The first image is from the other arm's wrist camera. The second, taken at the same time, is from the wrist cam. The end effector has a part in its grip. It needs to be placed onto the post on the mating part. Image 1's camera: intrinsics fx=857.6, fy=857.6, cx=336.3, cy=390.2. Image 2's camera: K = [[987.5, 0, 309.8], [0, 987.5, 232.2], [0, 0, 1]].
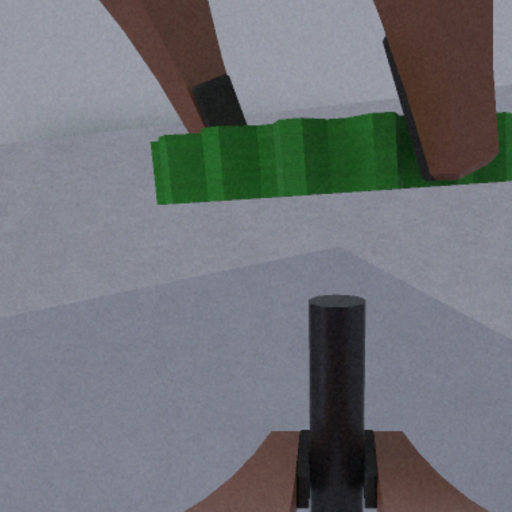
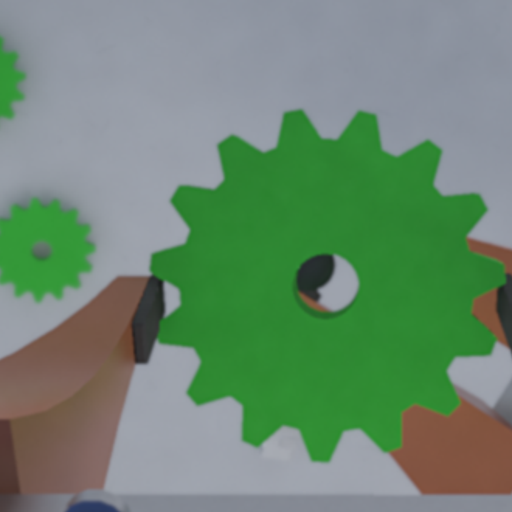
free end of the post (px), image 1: (337, 300)
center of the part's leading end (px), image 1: (337, 192)
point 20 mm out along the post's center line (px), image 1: (337, 151)
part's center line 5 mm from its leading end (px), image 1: (335, 153)
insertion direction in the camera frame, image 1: [0.00, 0.95, 0.32]
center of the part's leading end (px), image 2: (327, 280)
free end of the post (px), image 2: (309, 265)
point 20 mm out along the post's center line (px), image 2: (320, 278)
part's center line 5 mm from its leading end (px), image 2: (326, 284)
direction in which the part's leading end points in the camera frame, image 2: [0.05, -0.05, 1.00]
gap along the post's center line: 14.8 mm
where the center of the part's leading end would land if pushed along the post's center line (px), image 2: (319, 270)
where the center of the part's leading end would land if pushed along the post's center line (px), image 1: (337, 303)

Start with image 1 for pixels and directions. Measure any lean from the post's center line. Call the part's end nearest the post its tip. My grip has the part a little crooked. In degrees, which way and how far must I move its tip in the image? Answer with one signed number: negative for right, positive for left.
4°

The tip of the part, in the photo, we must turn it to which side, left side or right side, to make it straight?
left

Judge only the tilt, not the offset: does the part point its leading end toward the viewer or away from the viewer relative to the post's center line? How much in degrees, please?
toward, 6°

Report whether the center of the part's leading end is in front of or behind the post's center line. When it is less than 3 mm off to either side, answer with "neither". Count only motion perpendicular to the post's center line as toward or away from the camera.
neither

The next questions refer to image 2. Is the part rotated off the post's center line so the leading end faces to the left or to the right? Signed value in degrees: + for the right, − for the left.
7

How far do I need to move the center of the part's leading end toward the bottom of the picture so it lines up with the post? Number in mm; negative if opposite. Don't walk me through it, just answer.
-0.9

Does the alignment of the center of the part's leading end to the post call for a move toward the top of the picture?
yes

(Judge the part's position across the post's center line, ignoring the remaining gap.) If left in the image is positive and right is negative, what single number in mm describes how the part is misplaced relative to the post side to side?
-1.4 mm

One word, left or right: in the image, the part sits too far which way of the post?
right
